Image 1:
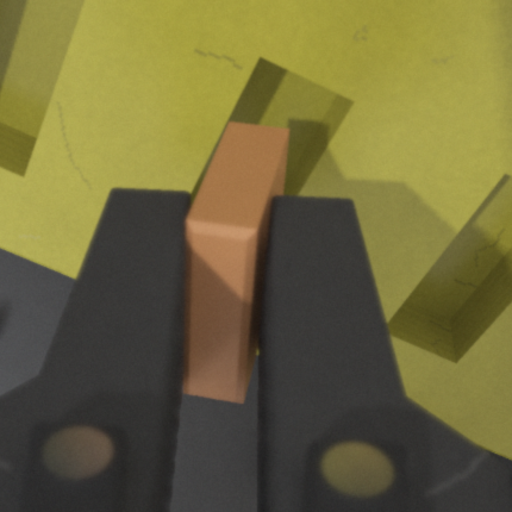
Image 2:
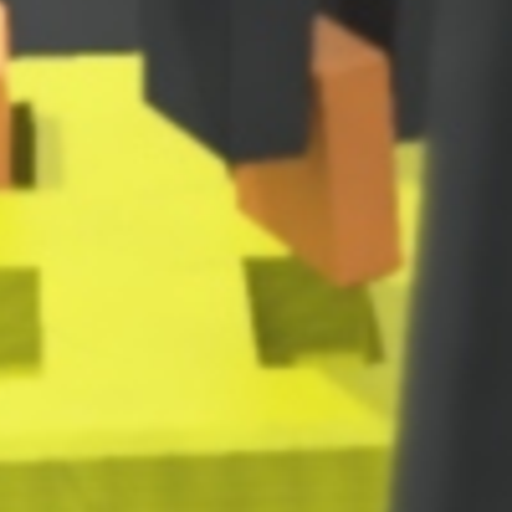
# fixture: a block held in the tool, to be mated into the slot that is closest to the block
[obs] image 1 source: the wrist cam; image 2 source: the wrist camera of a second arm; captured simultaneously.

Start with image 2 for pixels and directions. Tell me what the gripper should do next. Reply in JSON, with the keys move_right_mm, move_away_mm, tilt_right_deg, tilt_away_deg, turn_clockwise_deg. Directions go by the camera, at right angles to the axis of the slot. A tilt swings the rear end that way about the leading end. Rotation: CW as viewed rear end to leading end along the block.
{"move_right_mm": -0.7, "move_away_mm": 0.4, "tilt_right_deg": 5, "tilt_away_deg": 2, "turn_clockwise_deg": 22}
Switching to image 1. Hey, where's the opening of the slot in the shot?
(254, 175)
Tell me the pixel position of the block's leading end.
(253, 209)
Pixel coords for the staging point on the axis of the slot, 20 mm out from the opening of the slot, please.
(241, 270)
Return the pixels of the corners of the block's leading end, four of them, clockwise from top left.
(237, 126), (282, 131), (268, 282), (228, 276)
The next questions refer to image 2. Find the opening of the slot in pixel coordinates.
(311, 308)
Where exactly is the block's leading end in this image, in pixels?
(319, 246)
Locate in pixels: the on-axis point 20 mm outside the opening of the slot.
(312, 107)
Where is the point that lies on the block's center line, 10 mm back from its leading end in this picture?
(309, 147)
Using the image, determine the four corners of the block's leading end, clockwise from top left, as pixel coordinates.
(248, 218), (294, 204), (393, 274), (344, 290)
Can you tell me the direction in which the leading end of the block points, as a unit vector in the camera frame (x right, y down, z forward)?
[0.14, 0.81, 0.57]
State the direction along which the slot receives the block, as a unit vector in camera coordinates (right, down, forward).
[0.04, 0.83, 0.55]
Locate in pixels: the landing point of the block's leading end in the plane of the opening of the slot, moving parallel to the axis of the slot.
(318, 310)
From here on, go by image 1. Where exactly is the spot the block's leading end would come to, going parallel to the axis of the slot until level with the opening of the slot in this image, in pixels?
(257, 180)
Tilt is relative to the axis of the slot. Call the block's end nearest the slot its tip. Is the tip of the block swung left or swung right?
It's swung right.
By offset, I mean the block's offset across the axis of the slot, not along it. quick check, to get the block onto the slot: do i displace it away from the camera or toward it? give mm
toward the camera, 0.7 mm
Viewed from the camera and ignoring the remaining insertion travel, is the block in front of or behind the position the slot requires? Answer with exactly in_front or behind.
behind
